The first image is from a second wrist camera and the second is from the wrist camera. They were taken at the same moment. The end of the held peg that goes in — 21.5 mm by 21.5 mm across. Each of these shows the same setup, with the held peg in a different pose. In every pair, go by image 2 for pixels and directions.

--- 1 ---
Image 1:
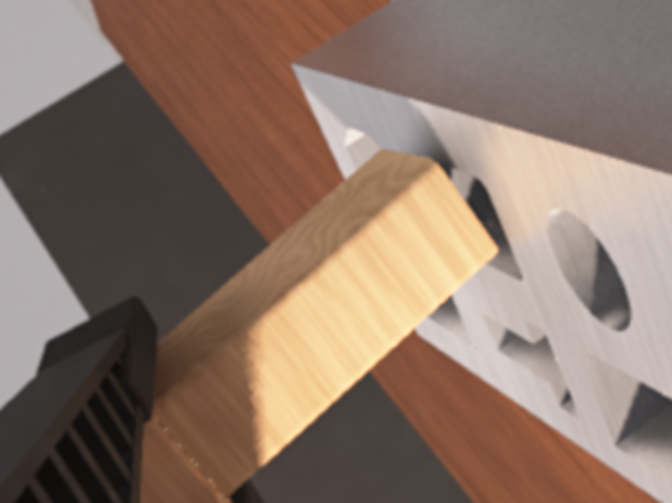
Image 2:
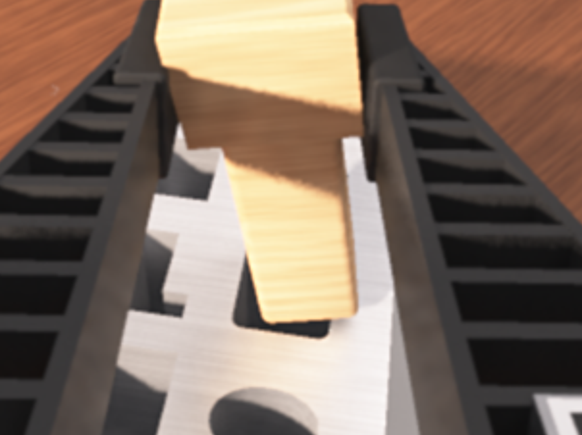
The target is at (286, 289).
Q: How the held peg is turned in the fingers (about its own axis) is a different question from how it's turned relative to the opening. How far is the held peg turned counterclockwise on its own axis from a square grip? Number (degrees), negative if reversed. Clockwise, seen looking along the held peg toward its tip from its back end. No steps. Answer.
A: 0.0
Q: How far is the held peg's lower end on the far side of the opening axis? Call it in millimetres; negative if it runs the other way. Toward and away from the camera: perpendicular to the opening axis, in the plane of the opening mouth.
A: 1.9
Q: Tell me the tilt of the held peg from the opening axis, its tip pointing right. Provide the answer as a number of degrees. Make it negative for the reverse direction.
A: 8.3
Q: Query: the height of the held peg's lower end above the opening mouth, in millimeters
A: 3.0

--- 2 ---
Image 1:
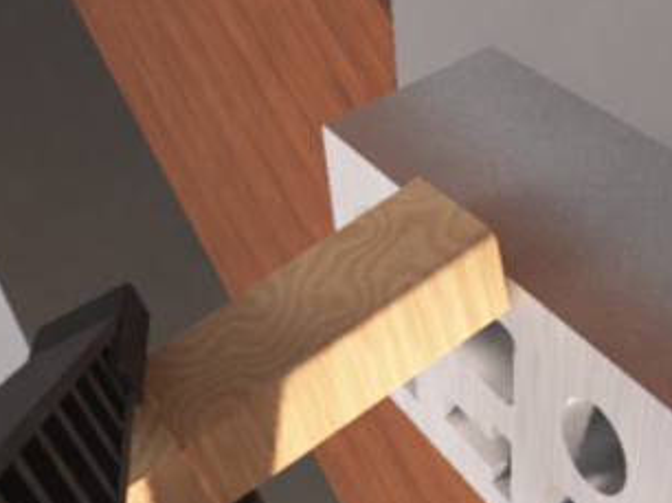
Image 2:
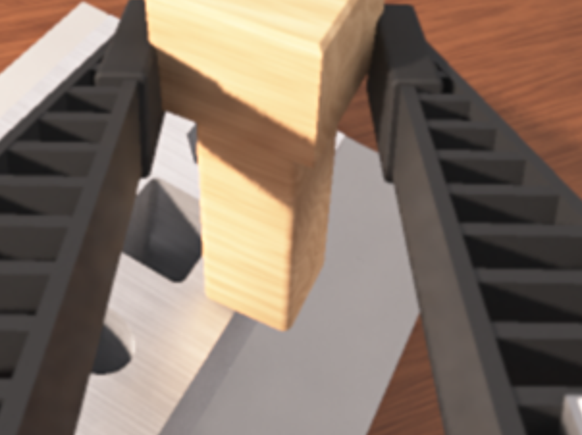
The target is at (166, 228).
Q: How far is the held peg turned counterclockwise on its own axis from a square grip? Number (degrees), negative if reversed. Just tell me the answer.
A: -25.0
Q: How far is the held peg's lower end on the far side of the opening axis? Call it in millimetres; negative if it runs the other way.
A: -8.3
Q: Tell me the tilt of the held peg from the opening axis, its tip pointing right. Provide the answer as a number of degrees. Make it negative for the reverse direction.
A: 8.1
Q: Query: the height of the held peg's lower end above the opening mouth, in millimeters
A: 1.8

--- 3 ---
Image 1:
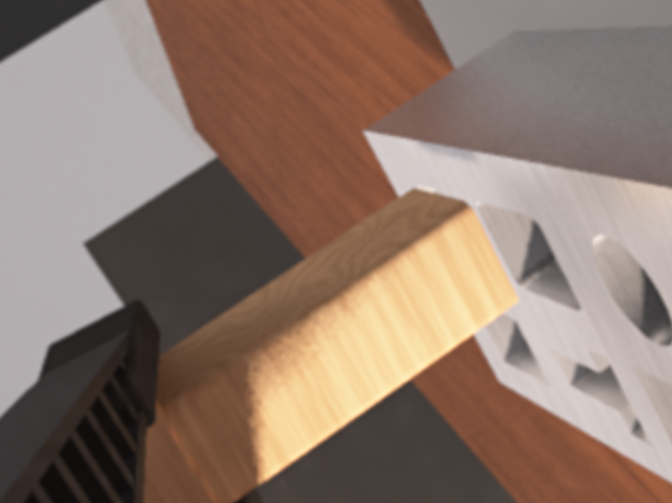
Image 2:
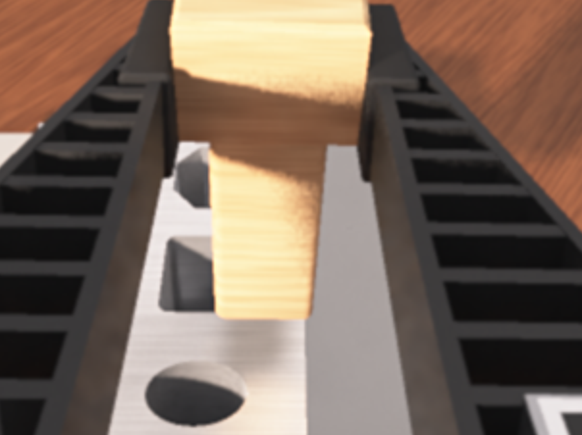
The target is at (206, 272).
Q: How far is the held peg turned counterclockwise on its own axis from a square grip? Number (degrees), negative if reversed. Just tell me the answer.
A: 0.0
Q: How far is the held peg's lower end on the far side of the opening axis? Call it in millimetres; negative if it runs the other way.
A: -12.0
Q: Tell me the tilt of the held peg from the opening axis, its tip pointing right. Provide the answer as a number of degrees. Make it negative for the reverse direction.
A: -1.0
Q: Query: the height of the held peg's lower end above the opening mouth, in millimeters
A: 14.7

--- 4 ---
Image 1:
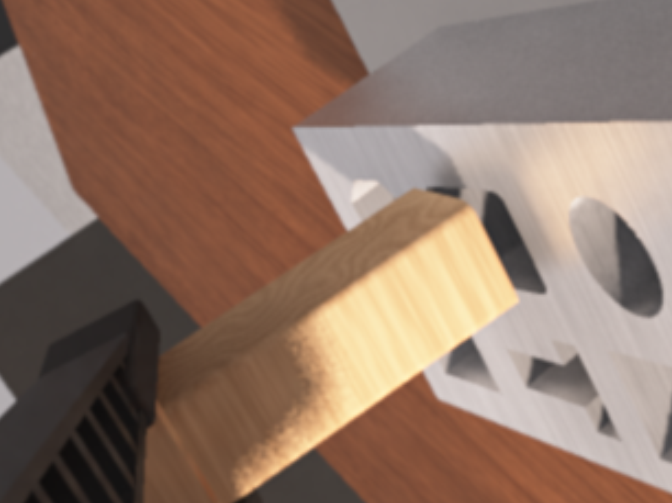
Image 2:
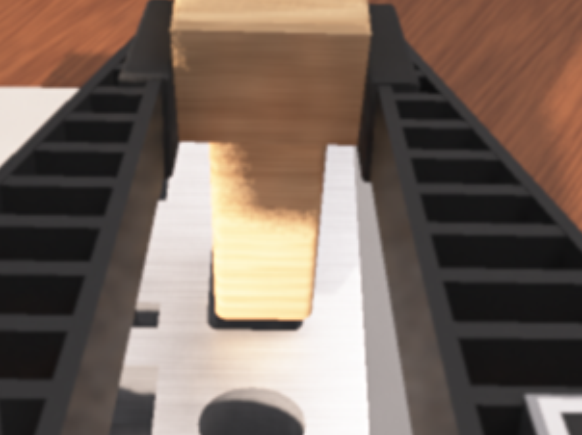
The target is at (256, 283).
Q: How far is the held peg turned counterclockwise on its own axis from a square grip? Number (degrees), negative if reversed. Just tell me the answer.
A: 0.0
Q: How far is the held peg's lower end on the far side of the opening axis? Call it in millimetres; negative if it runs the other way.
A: -0.1
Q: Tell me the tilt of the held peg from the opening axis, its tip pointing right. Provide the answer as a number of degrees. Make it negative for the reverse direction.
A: -0.1
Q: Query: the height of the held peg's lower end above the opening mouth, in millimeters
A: 4.5
